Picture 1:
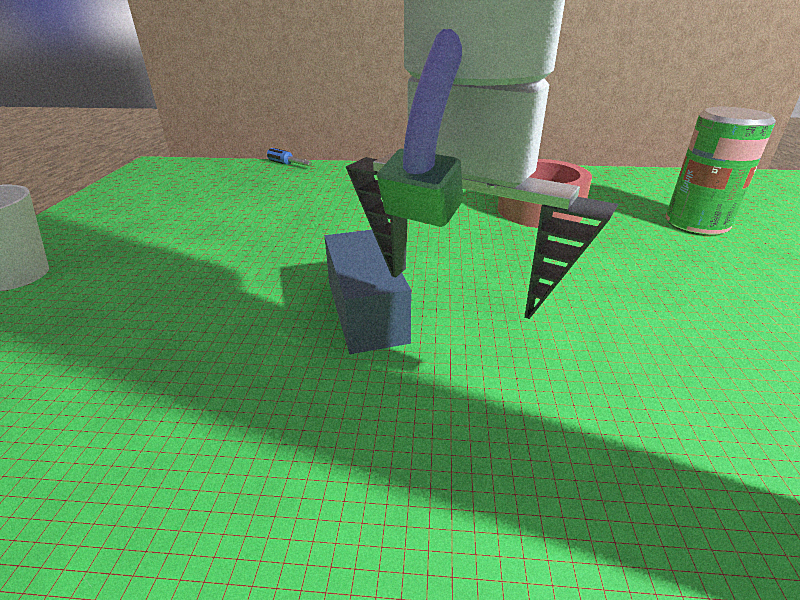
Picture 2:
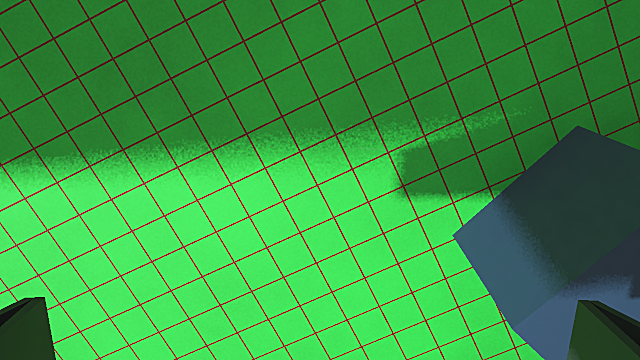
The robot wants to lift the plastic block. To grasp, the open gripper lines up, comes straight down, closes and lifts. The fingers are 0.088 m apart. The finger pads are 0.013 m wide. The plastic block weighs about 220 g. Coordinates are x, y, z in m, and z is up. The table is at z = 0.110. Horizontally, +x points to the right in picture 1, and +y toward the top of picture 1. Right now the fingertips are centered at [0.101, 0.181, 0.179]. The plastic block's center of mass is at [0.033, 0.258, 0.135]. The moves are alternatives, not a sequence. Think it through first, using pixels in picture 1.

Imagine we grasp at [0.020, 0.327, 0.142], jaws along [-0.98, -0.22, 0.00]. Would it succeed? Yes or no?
Open fingertips: [306, 245] and [400, 235]
Their height above the table: 0.032 m
Way in: clear.
Between the pads: nothing. They close 0.010 m to the side of it.
Answer: No

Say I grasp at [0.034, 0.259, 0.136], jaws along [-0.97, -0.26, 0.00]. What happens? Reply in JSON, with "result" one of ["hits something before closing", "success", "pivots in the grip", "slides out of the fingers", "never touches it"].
Open fingertips: [312, 291] and [417, 276]
Their height above the table: 0.026 m
Way in: clear.
The fingers overlap it by 0.023 m from their tips.
Width at the pads: 0.047 m
Once gripped, the pads press on it head-on.
Weight: about 220 g
Center of mass: [364, 286], 0.002 m horizontally from the middle of where it's gripped
The pads can hold that.
Answer: {"result": "success"}

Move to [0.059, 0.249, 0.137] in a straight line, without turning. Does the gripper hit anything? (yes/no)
Path of the gripper's tip: [460, 291] to [396, 289]
Height above the table: 0.069 m to 0.027 m
After 0.043 m, a finger hits the plastic block at [376, 269].
Answer: yes

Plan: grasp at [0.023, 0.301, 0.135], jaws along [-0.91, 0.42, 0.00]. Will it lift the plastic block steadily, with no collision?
Open fingertips: [314, 251] and [401, 270]
Their height above the table: 0.025 m
Way in: clear.
The fingers overlap it by 0.024 m from their tips.
They meet a corner or a slope.
That's too steep for friction to hold.
Answer: No.

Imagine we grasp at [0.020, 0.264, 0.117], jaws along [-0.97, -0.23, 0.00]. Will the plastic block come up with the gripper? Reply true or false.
Open fingertips: [298, 307] and [401, 293]
Their height above the table: 0.007 m
Way in: clear.
The fingers overlap it by 0.042 m from their tips.
Width at the pads: 0.048 m
Once gripped, the pads press on it head-on.
Weight: about 220 g
Center of mass: [364, 286], 0.009 m horizontally from the middle of where it's gripped
The pads can hold that.
Answer: true
